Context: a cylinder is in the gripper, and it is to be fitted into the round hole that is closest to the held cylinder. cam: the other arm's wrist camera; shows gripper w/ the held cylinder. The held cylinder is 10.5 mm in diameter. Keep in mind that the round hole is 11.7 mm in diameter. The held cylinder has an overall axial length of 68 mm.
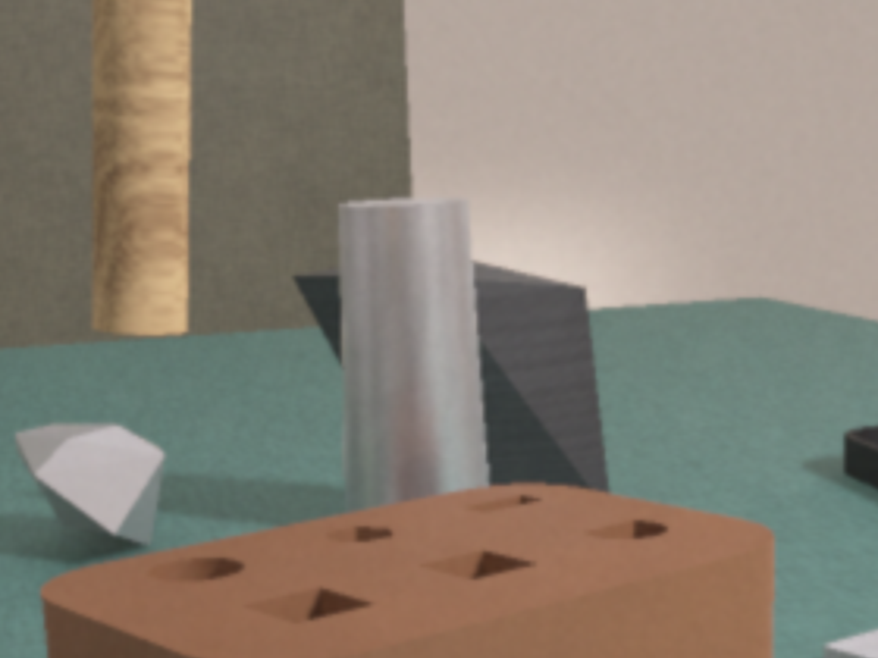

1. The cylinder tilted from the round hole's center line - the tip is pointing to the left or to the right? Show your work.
Tip at x=139, y=329
30 mm back along its center line: x=141, y=50
If it were straight, that would be at x=116, y=50
The difference has a component of 24.4 px to the right
At about 9.36 px/mm, that's 24.4 / 9.36 = 2.6 mm
Its top leans asin(2.6 / 30) = 5° that way, so its tip points to the left
Final answer: Left

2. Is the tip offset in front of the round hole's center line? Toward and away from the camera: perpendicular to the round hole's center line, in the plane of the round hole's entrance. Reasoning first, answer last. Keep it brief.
Tip at x=139, y=329, round hole at x=196, y=569
Gap along the axis ≈ 29.8 mm
Pushed straight in, it lands at x=161, y=585
Its miss has a component of 13.5 px toward the viewer
Scale that way ≈ 2.03 px/mm
Offset = 13.5 / 2.03 = 6.7 mm
Final answer: Yes

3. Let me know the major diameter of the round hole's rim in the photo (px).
97

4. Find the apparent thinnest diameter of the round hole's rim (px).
23

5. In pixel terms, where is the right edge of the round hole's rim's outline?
x=244, y=565

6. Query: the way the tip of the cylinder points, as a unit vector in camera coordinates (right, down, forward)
[-0.05, 0.97, 0.25]
